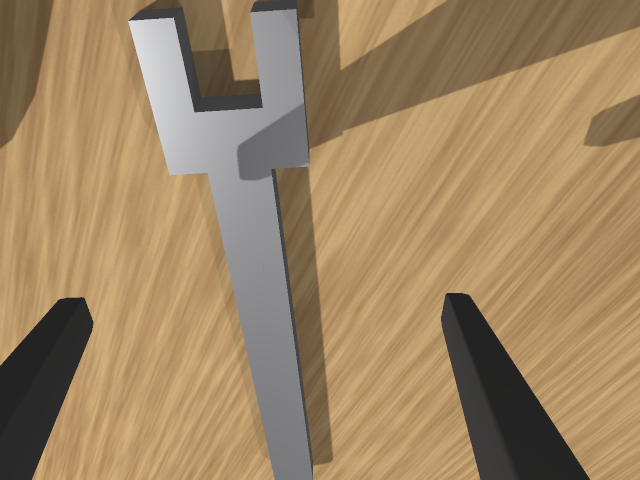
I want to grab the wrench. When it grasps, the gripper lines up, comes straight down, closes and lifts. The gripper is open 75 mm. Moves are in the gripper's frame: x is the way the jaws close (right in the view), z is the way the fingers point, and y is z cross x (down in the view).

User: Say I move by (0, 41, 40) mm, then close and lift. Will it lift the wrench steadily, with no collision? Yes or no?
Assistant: Yes
